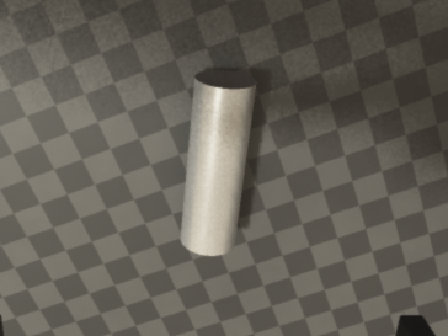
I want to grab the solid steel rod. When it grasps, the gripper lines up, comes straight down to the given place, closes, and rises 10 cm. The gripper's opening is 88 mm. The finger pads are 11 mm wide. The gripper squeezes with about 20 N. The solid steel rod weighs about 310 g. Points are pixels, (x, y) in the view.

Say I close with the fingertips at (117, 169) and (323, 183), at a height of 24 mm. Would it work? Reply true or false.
false
